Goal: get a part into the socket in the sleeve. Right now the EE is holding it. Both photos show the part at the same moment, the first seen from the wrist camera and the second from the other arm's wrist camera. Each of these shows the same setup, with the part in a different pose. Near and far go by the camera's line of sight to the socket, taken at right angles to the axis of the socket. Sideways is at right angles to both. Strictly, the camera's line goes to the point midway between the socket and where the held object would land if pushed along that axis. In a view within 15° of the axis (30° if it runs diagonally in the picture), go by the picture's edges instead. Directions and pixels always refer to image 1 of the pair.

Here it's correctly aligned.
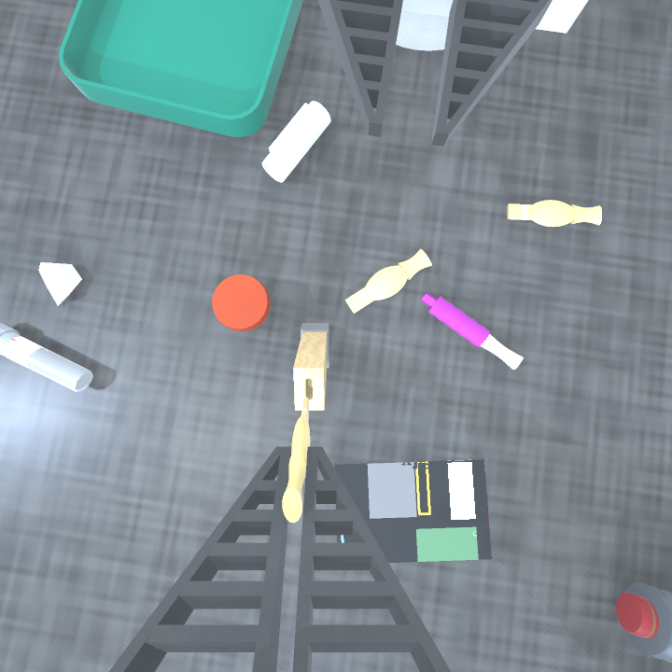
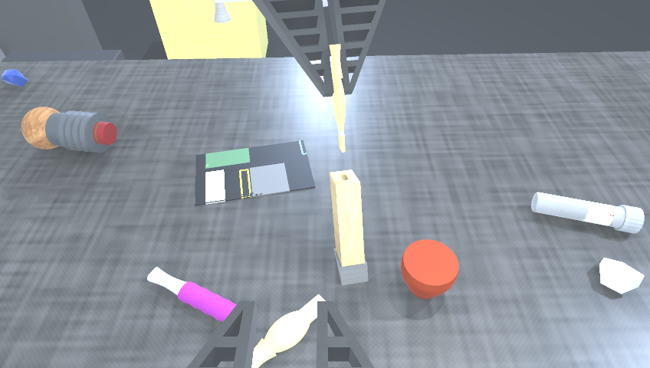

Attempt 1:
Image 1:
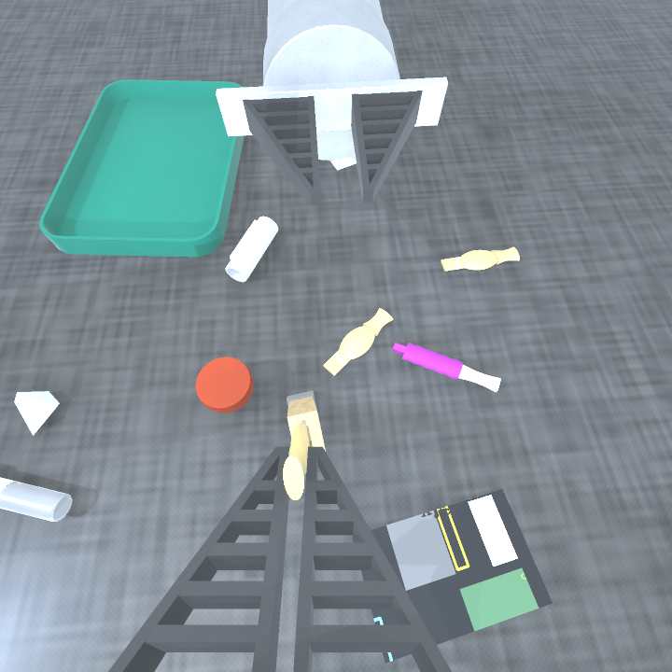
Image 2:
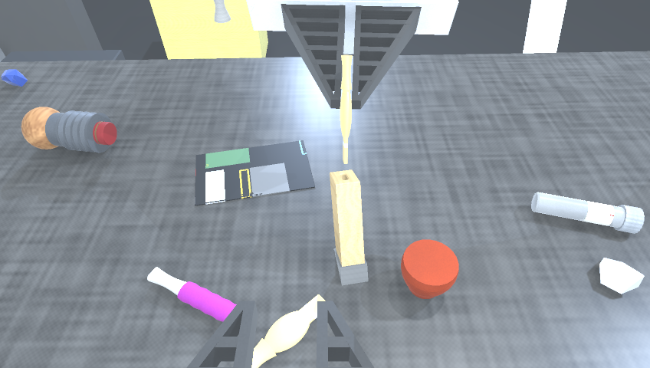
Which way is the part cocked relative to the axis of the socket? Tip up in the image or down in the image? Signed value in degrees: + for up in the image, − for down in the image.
1

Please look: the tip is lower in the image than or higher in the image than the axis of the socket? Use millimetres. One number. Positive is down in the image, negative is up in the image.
-5.2

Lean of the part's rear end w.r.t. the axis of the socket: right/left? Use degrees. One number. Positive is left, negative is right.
5

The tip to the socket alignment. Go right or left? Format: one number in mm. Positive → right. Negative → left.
1.3

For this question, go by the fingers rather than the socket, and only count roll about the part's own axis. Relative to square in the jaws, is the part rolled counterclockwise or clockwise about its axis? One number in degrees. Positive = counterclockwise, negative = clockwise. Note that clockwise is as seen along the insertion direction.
7
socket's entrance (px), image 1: (307, 437)
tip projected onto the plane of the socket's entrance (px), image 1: (304, 425)

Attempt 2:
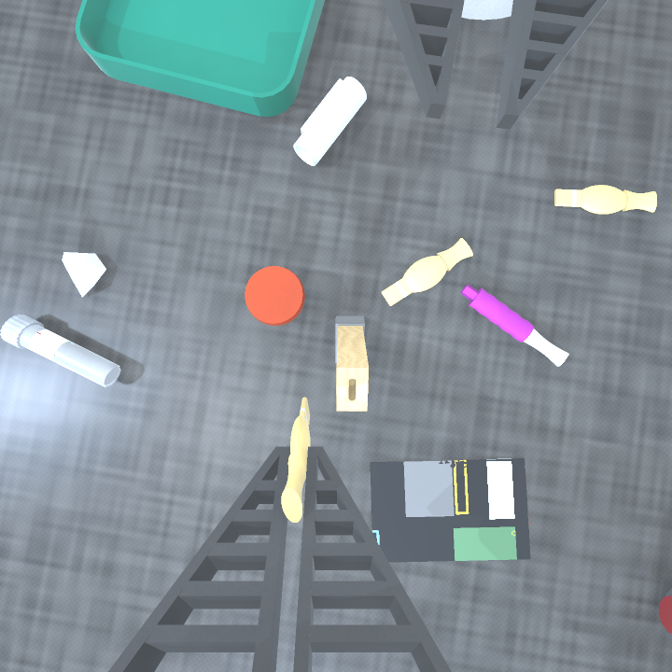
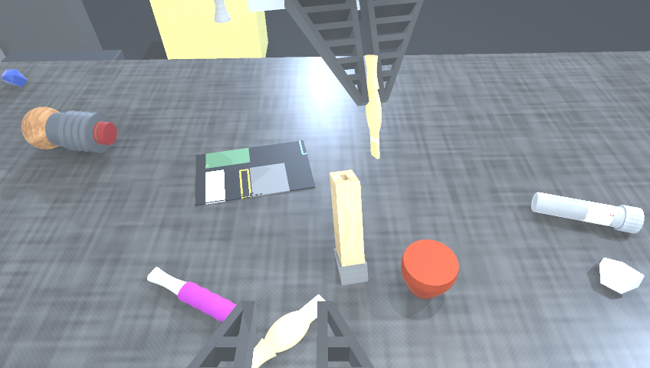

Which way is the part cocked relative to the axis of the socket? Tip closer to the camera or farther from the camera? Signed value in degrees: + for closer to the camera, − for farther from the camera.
-3

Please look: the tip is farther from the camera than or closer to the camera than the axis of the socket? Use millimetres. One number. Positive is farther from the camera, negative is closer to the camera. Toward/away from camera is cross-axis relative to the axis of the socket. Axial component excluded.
4.1

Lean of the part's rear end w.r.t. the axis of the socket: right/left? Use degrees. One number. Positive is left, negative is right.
-1

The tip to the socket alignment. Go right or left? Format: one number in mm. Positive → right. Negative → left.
19.1

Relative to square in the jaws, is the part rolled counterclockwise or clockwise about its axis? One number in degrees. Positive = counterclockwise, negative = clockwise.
8
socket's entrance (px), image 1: (352, 390)
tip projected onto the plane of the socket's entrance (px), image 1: (307, 396)

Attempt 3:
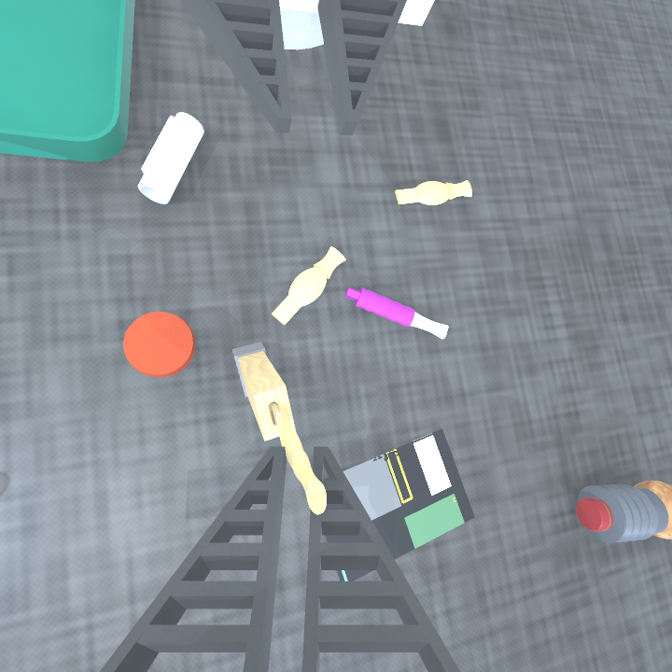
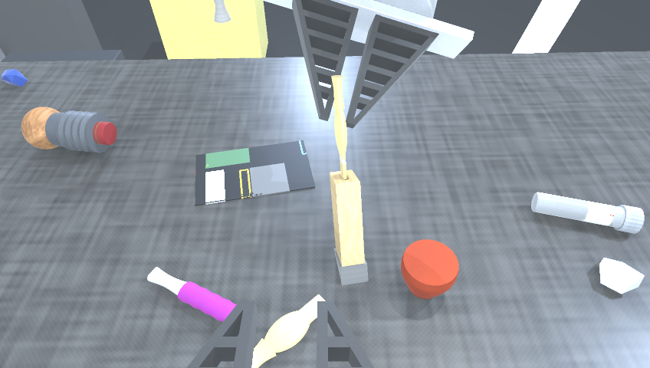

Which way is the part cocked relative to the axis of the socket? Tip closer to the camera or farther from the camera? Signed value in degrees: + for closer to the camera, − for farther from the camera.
0

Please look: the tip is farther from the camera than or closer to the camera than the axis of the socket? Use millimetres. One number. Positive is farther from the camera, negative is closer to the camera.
-0.2

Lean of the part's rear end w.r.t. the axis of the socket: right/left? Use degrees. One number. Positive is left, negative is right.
0

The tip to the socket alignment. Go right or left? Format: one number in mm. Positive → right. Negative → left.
-0.3

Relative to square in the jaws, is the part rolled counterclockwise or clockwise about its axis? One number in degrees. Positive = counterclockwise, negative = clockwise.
10
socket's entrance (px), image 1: (275, 414)
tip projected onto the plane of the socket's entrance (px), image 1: (275, 413)
